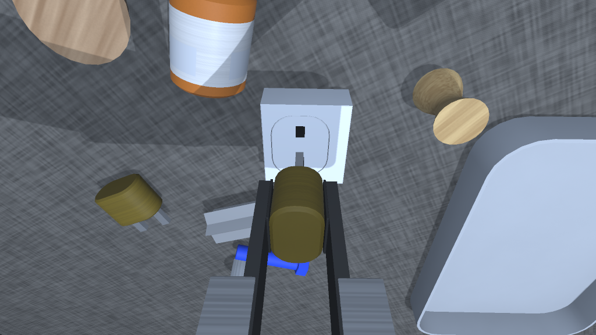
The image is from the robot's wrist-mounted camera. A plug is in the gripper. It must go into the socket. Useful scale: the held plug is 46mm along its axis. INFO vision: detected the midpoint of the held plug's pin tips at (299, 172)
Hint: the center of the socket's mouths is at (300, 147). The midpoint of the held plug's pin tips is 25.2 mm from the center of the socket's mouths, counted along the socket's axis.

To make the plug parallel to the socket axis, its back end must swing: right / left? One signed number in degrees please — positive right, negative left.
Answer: 1

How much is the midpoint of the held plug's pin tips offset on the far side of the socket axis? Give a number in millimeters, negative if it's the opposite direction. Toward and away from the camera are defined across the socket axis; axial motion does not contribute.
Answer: -0.6
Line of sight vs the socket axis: 34°
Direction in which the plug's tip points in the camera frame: [0.03, -0.62, 0.79]
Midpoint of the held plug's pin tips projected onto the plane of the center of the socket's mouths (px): (300, 146)
